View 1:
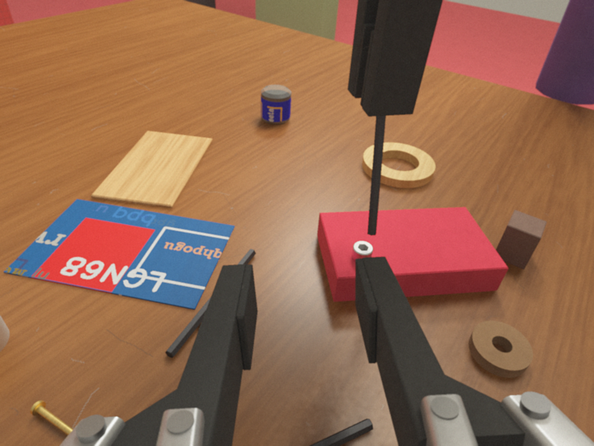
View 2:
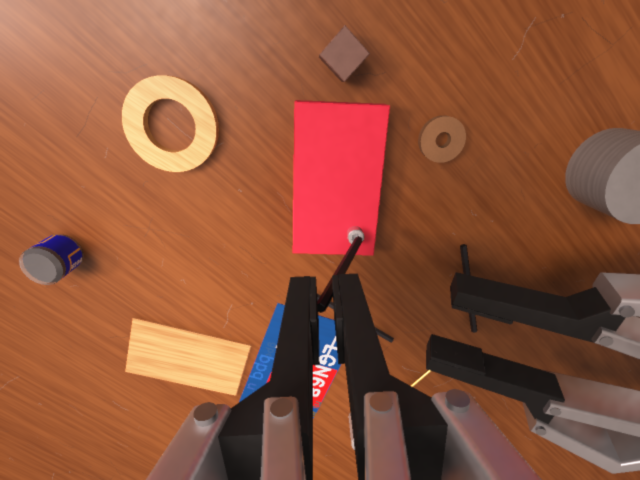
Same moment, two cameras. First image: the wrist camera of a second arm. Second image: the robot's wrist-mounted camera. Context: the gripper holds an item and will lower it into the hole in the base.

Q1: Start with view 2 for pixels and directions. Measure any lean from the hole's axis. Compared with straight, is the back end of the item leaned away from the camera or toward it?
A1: Toward the camera
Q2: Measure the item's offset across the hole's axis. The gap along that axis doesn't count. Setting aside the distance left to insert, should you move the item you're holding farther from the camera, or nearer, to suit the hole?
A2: Farther
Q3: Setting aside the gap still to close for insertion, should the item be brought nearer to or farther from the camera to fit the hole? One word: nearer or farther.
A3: farther
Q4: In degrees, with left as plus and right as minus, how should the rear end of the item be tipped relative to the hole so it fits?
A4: -17°
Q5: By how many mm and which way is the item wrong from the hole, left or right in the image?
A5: 1.0 mm right
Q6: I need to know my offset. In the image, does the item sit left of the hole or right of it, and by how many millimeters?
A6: Right of it, 1.0 mm
